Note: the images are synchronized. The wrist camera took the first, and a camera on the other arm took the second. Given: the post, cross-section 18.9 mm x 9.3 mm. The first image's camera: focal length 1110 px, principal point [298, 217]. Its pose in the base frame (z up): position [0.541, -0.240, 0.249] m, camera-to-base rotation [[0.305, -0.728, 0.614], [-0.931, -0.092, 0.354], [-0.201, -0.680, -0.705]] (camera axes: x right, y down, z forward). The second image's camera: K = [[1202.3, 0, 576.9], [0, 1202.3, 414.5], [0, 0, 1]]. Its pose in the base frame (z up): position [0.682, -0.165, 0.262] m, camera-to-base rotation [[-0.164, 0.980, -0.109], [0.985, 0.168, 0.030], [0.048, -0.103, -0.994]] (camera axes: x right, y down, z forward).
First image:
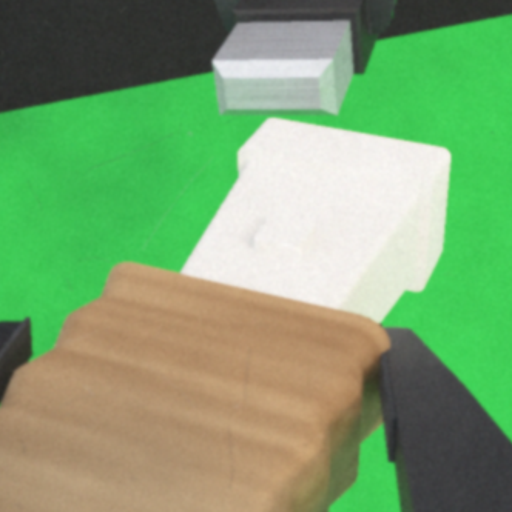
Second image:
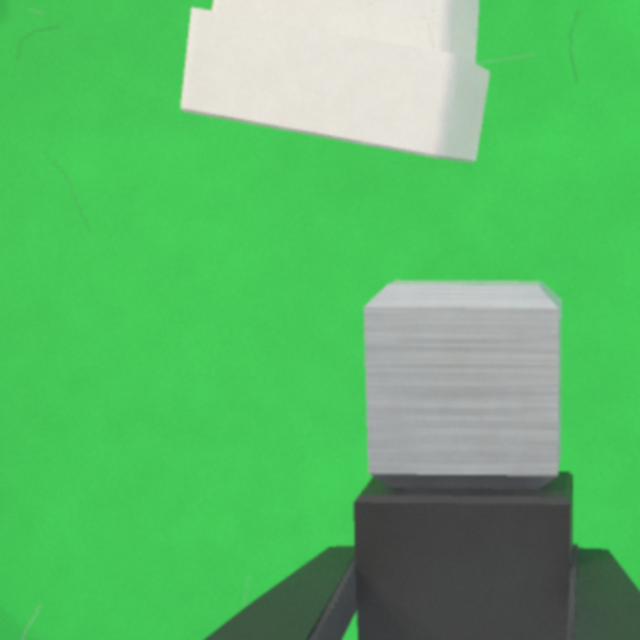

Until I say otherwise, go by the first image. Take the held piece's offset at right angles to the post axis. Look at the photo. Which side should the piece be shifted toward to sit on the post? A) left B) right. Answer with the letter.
A
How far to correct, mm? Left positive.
16.5 mm
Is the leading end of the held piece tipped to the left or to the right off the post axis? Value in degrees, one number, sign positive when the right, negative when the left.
9
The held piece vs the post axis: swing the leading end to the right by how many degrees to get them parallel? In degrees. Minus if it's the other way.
-9
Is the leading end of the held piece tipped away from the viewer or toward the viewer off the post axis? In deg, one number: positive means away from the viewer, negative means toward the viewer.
-4
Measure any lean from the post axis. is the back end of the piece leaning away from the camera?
yes
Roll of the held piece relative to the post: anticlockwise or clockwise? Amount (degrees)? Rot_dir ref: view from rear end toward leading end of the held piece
clockwise, 6 degrees
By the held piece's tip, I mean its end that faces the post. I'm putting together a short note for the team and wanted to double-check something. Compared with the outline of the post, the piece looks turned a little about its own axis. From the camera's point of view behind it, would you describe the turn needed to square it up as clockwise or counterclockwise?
Counterclockwise
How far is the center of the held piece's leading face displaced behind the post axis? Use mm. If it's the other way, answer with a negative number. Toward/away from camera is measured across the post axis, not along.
1.4
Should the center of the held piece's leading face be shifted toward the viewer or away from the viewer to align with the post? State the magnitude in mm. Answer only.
toward, 1.4 mm
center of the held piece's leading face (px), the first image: [354, 186]
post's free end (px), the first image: [272, 93]
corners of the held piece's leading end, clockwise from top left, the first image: [265, 115], [451, 148], [442, 256], [267, 220]
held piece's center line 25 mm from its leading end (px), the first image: [290, 278]
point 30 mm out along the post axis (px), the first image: [222, 186]
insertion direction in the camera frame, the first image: [0.19, -0.50, 0.84]
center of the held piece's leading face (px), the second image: [335, 138]
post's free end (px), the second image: [465, 283]
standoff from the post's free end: 14.3 mm
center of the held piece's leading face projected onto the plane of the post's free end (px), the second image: [340, 275]
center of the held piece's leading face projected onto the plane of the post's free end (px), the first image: [368, 141]
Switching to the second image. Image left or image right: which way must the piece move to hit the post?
Image right
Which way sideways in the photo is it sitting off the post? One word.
left
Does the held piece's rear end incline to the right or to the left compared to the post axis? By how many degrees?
right, 10 degrees
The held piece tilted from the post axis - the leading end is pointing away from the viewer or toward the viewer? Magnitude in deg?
away, 2 degrees
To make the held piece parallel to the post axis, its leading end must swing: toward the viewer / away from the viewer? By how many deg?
toward, 2 degrees
